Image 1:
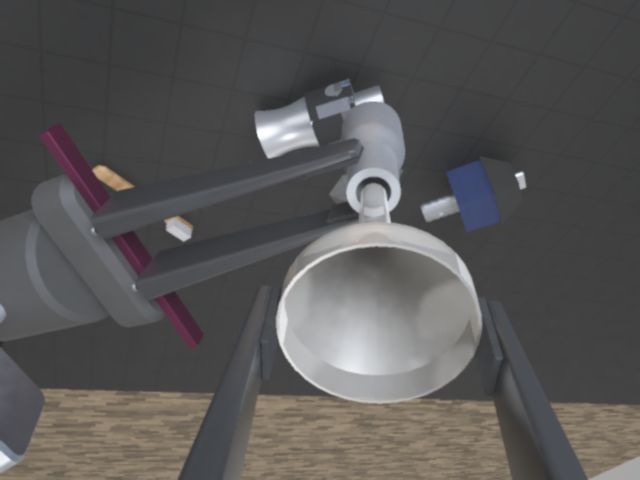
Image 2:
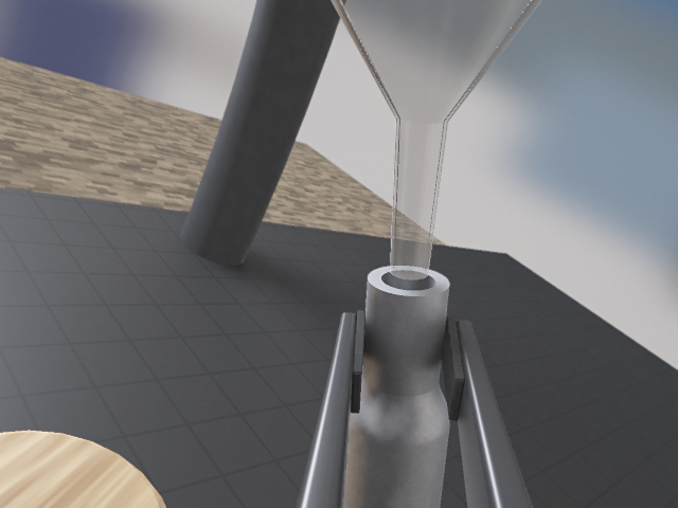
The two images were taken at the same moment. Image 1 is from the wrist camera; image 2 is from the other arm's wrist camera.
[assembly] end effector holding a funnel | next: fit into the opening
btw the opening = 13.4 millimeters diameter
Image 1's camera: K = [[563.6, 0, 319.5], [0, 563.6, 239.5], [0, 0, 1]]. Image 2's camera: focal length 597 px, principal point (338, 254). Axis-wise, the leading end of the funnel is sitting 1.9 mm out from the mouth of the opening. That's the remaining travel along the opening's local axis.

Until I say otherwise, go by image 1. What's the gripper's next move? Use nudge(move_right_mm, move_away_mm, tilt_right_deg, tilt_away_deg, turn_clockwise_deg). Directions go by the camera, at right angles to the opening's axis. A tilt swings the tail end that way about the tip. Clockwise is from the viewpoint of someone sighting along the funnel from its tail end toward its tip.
nudge(0.0, 0.0, 0, 0, 0)
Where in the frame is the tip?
(373, 194)
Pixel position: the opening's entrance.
(373, 192)
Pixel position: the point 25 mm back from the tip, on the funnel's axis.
(374, 228)
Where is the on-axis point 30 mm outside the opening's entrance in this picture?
(374, 232)
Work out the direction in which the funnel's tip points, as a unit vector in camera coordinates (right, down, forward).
[0.07, -0.51, 0.86]
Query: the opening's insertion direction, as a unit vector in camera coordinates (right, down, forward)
[0.07, -0.51, 0.86]
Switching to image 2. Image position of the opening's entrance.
(408, 279)
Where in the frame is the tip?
(409, 272)
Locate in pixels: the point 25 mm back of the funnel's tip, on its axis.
(417, 171)
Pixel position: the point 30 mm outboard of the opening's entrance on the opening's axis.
(418, 158)
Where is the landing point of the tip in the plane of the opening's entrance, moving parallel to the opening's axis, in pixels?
(408, 279)
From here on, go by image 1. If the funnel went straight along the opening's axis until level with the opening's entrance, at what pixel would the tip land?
(373, 192)
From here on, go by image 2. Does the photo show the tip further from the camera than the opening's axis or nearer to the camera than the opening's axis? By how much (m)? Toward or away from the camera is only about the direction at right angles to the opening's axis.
0.0000 m
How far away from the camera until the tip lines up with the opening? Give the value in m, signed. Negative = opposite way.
0.0000
